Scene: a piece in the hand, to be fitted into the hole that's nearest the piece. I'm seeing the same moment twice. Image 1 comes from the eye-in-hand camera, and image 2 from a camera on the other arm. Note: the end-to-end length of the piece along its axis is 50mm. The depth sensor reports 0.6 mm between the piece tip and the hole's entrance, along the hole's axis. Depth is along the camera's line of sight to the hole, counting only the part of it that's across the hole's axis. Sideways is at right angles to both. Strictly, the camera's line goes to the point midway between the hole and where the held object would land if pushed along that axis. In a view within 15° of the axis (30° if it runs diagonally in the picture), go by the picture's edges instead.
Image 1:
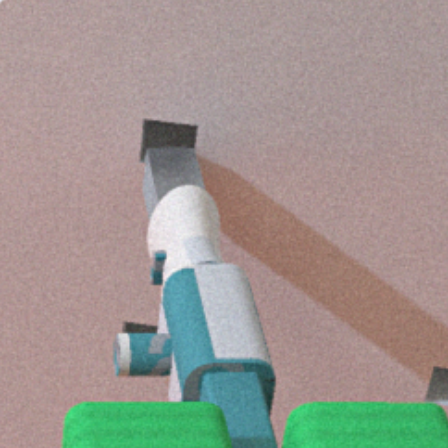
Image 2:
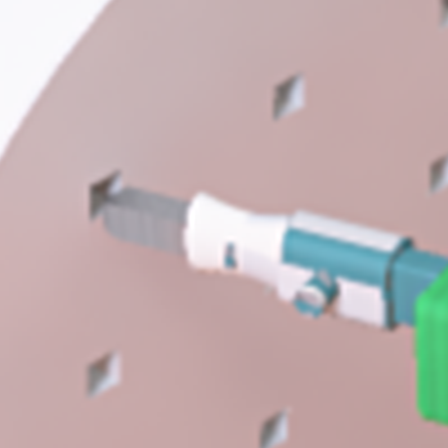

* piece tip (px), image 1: [166, 161]
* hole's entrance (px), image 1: [168, 144]
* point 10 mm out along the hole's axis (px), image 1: [150, 223]
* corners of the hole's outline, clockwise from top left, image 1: [143, 118], [198, 125], [192, 169], [139, 162]
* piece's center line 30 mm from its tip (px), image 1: [223, 399]
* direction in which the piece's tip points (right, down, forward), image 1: [-0.01, -0.64, 0.77]
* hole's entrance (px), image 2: [105, 195]
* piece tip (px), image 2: [109, 208]
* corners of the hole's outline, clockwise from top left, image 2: [89, 186], [121, 169], [120, 205], [89, 222]
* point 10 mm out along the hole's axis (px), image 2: [179, 240]
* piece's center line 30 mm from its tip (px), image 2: [389, 281]
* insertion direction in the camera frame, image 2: [-0.66, -0.31, 0.68]
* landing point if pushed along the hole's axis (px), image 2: [105, 206]
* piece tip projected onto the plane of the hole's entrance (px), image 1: [167, 157]
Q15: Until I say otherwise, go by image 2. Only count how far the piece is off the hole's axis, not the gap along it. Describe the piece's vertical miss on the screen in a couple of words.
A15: Too far down
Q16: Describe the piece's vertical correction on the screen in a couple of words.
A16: Move it up
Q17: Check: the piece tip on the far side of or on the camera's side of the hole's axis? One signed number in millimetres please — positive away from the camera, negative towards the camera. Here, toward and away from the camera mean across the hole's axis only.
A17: 0.9
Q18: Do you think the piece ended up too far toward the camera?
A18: No
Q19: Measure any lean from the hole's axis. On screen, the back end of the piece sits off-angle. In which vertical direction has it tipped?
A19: Up
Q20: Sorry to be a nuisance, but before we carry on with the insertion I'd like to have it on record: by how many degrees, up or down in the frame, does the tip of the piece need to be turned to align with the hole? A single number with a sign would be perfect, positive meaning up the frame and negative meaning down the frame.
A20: +14°
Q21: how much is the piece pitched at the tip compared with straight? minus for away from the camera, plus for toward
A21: +6°
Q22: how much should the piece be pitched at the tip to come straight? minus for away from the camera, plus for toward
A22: -6°
